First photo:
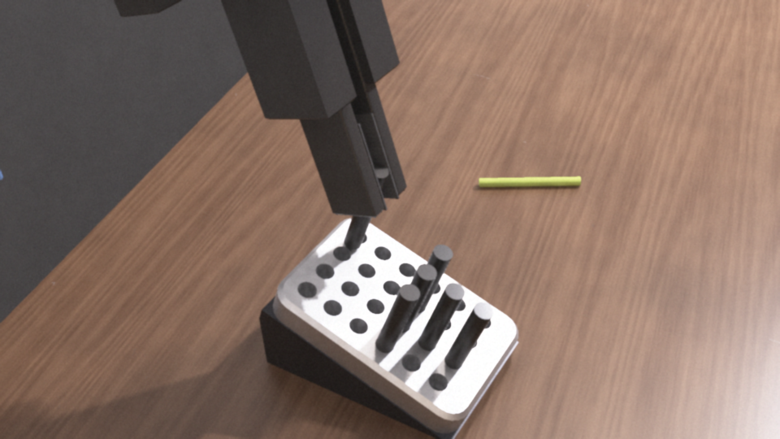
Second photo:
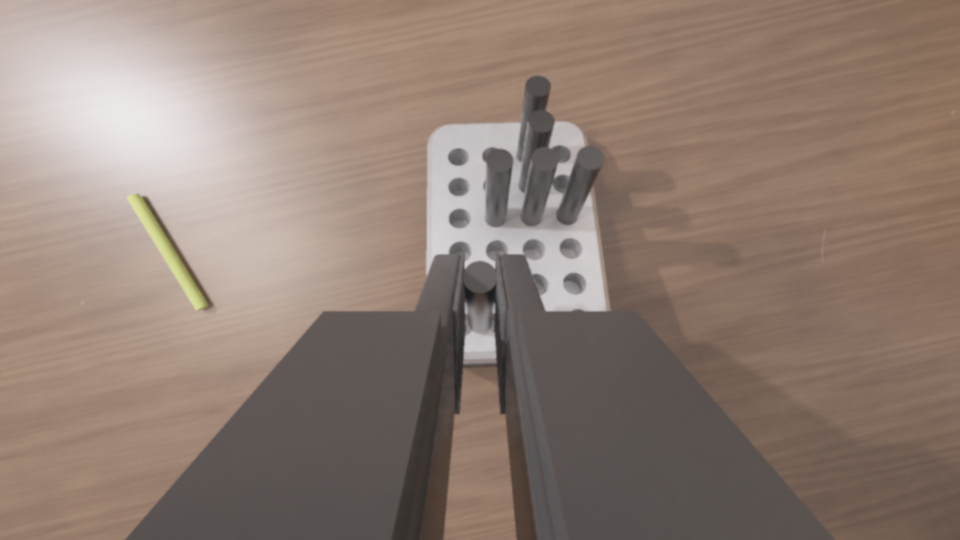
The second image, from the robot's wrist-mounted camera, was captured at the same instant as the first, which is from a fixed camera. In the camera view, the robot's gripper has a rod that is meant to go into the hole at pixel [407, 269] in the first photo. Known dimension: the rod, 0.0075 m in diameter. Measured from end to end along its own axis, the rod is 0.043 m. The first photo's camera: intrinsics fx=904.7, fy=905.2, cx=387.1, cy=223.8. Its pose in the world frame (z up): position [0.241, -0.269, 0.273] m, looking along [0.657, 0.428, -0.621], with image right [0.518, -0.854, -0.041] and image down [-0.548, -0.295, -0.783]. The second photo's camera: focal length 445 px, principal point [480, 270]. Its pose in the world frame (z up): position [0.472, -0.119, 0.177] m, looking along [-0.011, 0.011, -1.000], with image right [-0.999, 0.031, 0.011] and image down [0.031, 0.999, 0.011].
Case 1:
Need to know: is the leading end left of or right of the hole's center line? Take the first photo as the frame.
Left
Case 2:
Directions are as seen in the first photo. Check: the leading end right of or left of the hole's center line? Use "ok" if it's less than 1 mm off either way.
Left
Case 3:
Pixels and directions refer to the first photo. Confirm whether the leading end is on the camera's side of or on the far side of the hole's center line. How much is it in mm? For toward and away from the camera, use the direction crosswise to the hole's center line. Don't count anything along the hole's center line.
Far side, 0.9 mm
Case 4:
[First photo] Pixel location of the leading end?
[352, 242]
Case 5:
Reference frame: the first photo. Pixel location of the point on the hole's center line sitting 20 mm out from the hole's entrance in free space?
[421, 239]
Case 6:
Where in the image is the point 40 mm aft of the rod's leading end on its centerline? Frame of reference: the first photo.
[377, 176]
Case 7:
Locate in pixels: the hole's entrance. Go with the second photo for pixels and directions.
[460, 251]
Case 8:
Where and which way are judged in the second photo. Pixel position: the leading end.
[480, 321]
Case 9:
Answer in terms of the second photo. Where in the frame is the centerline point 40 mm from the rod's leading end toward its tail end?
[480, 281]
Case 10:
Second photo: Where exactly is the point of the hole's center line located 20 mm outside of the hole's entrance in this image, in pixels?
[457, 225]
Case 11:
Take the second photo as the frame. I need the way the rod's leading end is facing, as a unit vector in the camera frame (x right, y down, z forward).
[0.00, 0.34, 0.94]
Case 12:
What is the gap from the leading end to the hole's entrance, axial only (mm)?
1.7 mm
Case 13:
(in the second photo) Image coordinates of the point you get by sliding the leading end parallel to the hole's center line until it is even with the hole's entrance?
[480, 323]
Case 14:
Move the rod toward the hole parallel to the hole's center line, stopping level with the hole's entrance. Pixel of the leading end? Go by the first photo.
[351, 245]
